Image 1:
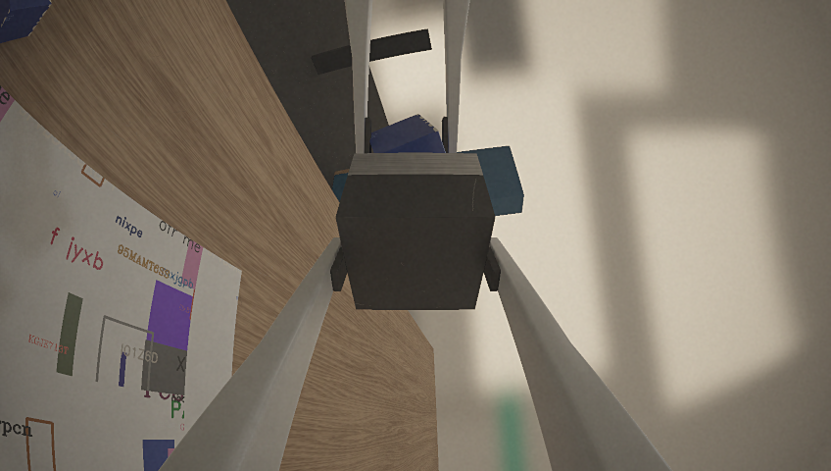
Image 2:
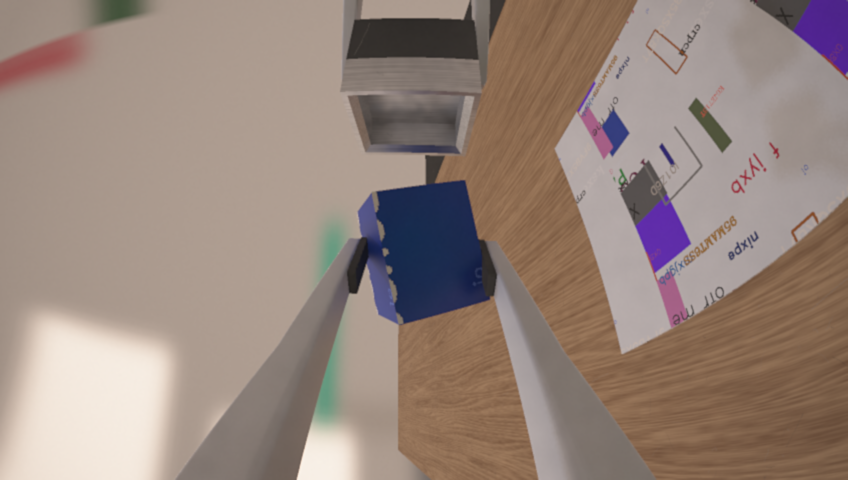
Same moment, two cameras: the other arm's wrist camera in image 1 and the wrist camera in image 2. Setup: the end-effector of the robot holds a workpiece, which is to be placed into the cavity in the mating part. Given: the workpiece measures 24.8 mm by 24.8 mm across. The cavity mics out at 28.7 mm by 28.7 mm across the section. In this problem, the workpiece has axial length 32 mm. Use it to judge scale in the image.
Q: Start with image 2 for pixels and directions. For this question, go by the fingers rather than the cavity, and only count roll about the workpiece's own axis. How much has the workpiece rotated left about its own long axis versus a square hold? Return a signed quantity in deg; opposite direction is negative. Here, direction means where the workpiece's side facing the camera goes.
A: -19
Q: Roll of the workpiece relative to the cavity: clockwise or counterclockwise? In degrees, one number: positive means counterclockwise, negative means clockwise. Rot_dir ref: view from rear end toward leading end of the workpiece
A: -18
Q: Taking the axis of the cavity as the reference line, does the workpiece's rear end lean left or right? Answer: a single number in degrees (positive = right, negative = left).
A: 13
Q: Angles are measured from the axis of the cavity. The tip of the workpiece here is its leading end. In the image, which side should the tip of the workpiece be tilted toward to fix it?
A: Right
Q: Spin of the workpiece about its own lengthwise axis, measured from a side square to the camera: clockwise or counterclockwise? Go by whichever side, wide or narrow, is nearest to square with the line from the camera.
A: clockwise
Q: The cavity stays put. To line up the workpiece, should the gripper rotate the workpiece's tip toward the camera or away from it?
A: Rotate the tip 10° away from the camera.
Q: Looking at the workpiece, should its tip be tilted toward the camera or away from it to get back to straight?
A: away
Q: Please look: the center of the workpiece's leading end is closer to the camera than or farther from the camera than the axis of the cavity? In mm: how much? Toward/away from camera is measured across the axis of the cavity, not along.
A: 2 mm farther
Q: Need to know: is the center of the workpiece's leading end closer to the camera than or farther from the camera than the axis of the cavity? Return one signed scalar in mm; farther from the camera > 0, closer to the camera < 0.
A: 2
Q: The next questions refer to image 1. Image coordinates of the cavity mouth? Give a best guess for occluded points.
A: (415, 201)
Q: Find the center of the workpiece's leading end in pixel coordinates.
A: (417, 171)
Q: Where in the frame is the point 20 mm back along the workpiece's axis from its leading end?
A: (407, 155)
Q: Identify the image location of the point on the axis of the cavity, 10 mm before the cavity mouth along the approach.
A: (415, 184)
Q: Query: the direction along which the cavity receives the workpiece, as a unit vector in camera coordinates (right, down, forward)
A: [0.00, 0.68, -0.73]
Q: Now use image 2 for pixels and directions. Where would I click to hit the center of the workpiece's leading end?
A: (406, 196)
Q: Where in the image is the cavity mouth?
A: (411, 127)
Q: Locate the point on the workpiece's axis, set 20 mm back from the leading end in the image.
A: (421, 267)
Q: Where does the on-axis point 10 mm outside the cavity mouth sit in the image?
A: (410, 157)
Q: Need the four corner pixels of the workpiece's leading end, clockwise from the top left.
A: (371, 191), (465, 179), (431, 200), (356, 211)
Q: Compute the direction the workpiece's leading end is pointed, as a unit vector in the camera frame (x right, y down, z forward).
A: [-0.20, -0.98, 0.04]
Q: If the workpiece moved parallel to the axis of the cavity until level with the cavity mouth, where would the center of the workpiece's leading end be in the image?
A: (409, 130)
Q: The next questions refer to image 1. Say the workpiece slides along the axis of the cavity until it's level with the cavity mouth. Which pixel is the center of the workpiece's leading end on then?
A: (418, 206)
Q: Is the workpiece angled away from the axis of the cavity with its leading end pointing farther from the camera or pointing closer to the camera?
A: closer
